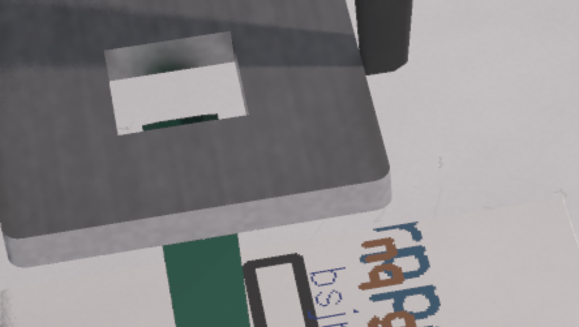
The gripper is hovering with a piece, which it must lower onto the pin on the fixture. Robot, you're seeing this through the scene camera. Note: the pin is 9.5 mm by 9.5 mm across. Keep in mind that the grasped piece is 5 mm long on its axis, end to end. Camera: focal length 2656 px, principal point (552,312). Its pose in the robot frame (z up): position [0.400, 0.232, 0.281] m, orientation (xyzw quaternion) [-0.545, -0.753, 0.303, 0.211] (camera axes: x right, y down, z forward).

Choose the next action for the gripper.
It's lined up and straight, so push it straight on.
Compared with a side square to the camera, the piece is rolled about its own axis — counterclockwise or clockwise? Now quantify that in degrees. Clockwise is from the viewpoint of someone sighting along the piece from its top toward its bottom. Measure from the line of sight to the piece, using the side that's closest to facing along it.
1° counterclockwise
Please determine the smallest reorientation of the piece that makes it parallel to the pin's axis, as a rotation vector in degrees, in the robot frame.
[0, 0, 0]
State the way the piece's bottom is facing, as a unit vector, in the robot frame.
[0.00, 0.00, -1.00]
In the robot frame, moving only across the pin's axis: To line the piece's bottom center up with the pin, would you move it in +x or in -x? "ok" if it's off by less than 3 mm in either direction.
ok
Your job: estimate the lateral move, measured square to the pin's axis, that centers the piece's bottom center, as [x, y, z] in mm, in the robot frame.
[0.2, 0.1, 0.0]
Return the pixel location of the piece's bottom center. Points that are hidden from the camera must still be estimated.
(180,112)
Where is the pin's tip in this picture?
(182,133)
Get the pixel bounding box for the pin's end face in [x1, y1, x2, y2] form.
[157, 114, 208, 152]
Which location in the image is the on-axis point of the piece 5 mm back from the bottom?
(175,82)
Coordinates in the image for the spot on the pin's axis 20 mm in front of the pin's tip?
(163,7)
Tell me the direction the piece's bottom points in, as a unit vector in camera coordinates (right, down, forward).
[0.01, 0.69, 0.73]
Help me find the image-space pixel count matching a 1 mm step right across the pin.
8.2
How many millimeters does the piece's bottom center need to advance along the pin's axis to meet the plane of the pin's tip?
3.2 mm
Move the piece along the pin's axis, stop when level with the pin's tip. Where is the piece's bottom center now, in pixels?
(183,132)
